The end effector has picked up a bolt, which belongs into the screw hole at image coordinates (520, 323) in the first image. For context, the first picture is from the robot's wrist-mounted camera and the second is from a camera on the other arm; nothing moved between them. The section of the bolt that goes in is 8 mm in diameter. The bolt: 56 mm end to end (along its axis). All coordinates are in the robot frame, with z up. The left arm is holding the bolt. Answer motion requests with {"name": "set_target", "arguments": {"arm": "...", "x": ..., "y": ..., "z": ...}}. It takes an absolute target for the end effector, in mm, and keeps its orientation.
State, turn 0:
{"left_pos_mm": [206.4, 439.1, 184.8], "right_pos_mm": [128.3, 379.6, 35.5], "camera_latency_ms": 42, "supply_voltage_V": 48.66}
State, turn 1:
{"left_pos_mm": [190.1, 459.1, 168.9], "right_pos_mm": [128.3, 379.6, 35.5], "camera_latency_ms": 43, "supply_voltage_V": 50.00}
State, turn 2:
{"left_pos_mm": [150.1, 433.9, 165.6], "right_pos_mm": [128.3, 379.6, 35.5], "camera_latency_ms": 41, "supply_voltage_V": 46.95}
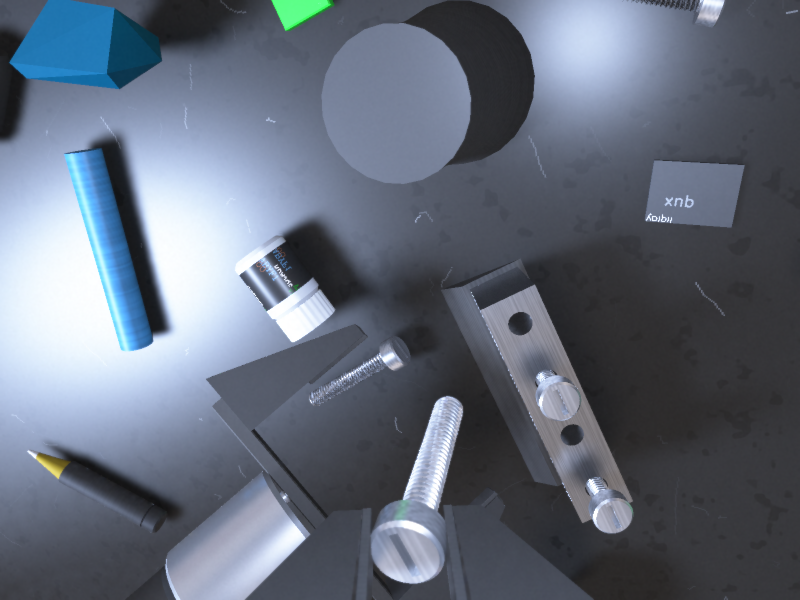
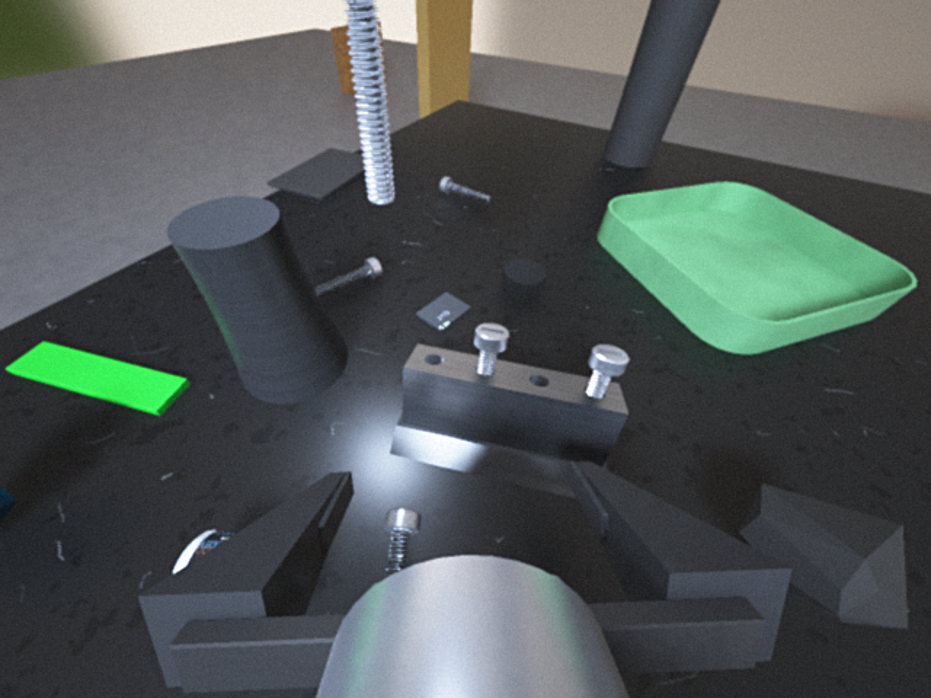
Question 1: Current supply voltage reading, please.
46.95 V

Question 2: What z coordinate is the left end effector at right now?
165.6 mm

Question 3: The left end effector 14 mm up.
{"name": "set_target", "arguments": {"arm": "left", "x": 150.1, "y": 433.9, "z": 179.6}}
